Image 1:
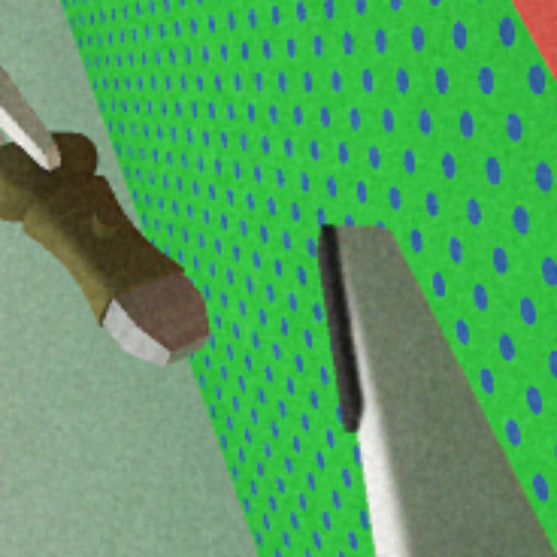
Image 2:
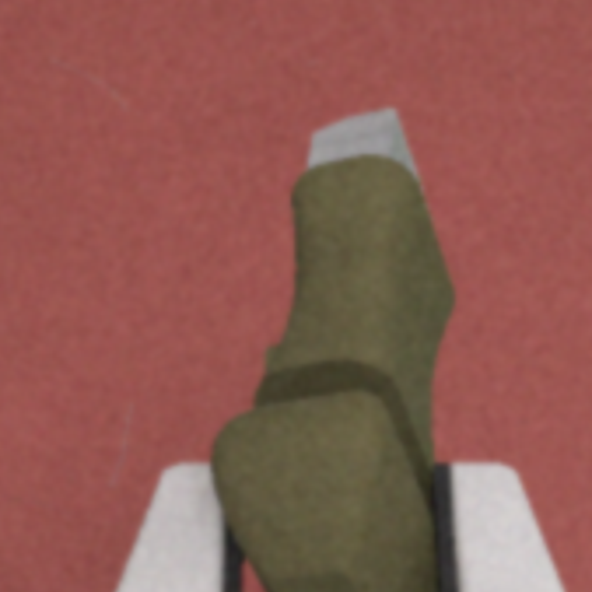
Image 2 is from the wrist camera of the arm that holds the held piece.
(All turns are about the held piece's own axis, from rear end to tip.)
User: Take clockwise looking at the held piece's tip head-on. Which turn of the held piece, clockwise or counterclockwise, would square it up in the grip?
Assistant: counterclockwise
